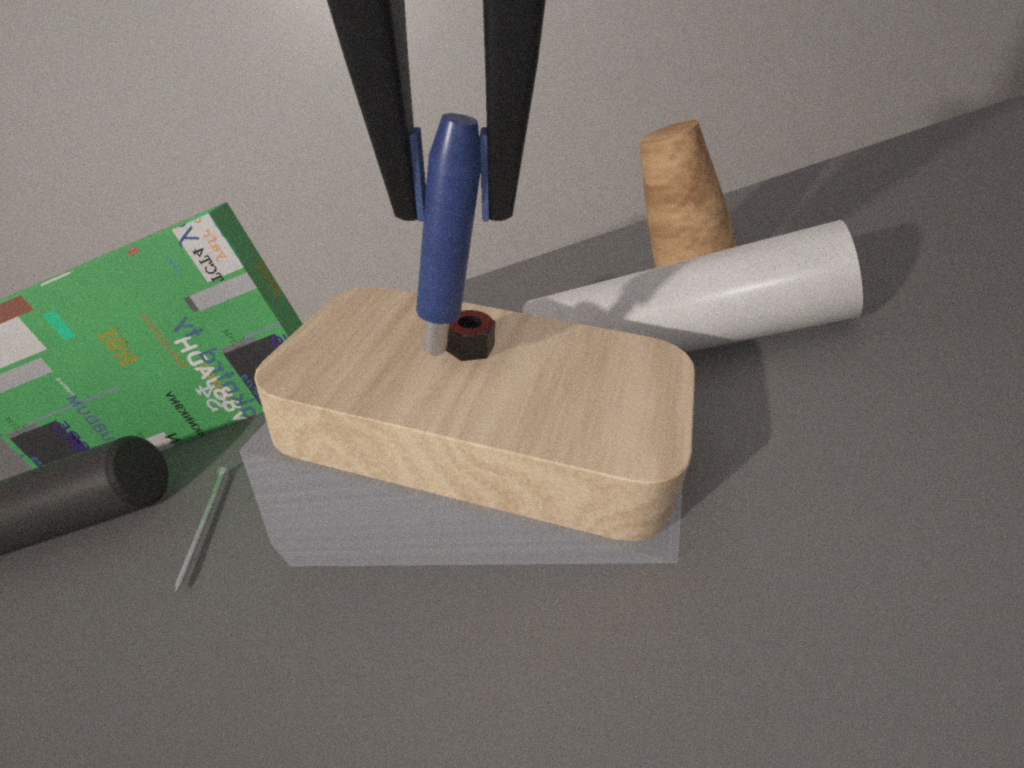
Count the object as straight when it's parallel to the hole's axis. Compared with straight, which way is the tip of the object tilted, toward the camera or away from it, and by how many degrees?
Away from the camera, 2°
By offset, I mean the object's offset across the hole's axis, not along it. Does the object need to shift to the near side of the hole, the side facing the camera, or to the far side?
far
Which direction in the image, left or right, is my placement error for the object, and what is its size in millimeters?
Left, 9 mm
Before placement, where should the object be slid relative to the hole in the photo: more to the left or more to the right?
It should be slid more to the right.
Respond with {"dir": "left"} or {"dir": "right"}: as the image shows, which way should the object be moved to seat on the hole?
{"dir": "right"}
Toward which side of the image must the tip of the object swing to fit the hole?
Right
